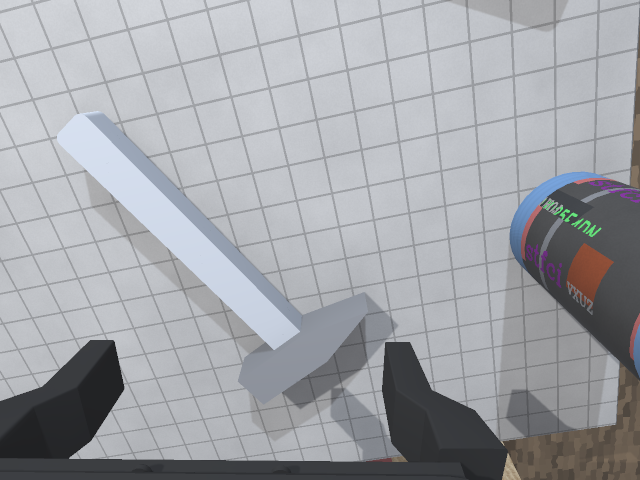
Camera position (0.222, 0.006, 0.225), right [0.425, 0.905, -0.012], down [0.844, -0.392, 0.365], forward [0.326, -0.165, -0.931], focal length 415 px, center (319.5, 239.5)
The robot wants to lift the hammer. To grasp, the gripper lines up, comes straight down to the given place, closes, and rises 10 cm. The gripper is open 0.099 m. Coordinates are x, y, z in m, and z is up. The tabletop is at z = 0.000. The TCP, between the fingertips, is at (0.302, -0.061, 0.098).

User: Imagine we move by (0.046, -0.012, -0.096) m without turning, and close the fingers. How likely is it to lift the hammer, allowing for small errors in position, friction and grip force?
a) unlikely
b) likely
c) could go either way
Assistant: c
